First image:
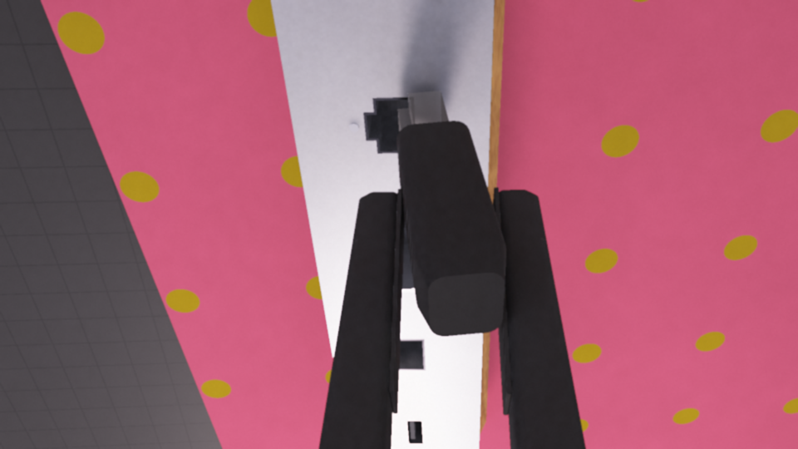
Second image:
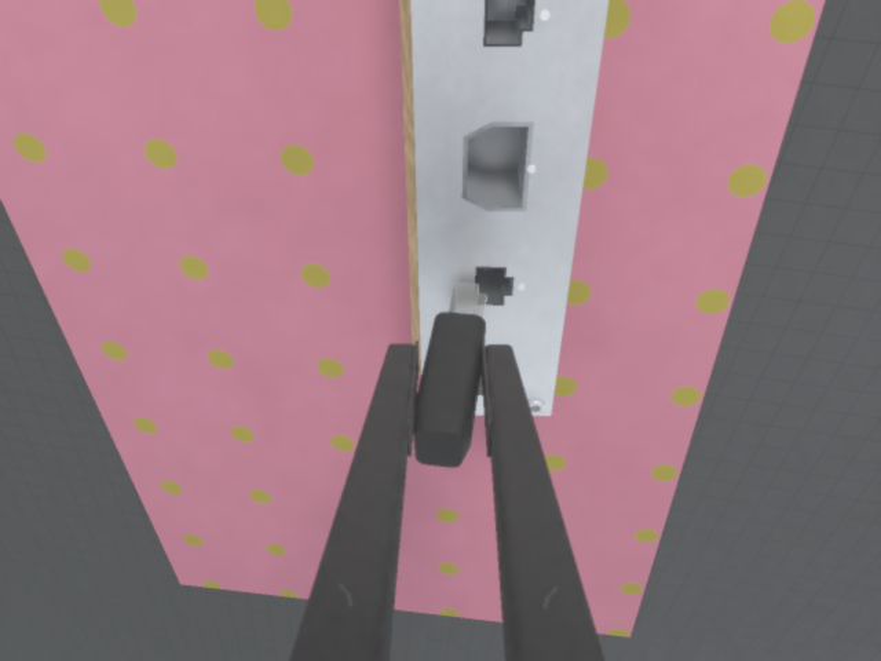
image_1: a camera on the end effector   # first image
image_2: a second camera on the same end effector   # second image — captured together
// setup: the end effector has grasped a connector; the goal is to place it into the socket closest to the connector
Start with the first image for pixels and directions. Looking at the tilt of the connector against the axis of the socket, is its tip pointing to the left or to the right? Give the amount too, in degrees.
7° left

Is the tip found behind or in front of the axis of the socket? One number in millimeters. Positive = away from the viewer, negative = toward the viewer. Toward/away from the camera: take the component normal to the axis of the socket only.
-4

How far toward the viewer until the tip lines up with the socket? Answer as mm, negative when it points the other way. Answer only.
-4

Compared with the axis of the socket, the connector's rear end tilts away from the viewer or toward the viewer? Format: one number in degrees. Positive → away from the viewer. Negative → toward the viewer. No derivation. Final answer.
-1

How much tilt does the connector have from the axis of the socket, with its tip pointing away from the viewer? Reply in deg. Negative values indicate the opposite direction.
1
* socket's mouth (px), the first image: (395, 126)
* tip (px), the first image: (425, 117)
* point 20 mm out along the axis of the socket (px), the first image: (389, 180)
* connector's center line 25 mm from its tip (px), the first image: (440, 187)
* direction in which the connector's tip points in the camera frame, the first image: [-0.07, -0.62, 0.78]
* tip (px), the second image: (466, 298)
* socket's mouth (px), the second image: (490, 286)
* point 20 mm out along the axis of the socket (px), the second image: (492, 334)
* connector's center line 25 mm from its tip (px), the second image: (455, 359)
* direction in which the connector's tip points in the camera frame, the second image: [0.15, -0.65, 0.74]
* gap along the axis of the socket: 2 mm
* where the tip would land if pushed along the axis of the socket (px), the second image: (466, 294)
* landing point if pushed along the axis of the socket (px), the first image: (425, 112)
